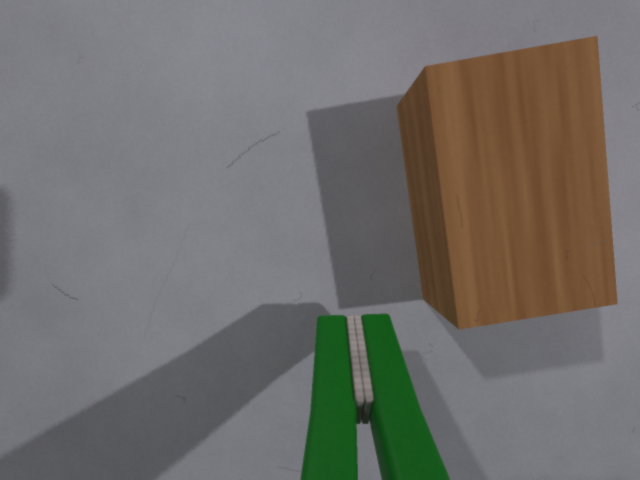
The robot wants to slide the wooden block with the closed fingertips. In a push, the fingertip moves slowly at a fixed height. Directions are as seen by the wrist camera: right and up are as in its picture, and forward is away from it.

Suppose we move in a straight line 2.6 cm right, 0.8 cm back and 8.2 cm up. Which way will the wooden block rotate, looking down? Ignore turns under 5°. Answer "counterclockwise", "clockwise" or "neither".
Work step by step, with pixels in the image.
The push goes from [352, 328] to [437, 80].
In the image, it goes mostly up.
The center of mass is at [493, 193].
The push's line passes left of the center of mass.
Pushing up, left of the center of mass, turns it clockwise.
Answer: clockwise

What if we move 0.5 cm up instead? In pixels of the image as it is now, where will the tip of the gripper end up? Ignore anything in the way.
[352, 315]

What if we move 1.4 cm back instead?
[357, 343]

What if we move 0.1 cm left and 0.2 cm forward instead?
[350, 326]
